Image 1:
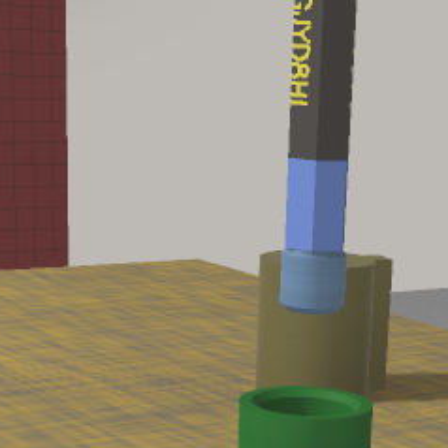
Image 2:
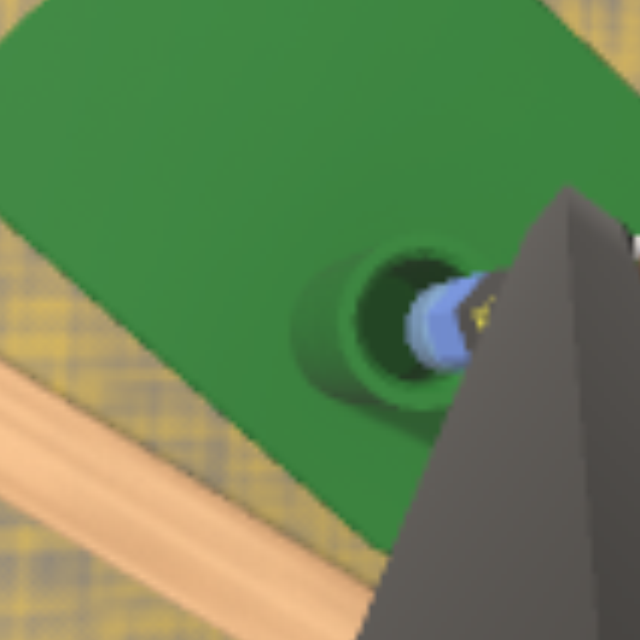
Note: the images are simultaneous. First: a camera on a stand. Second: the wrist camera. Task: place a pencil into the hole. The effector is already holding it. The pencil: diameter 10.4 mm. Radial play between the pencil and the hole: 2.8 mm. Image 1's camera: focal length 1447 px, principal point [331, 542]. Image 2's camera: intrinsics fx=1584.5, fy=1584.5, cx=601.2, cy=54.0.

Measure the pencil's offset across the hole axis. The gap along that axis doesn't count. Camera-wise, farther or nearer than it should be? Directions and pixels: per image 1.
Nearer
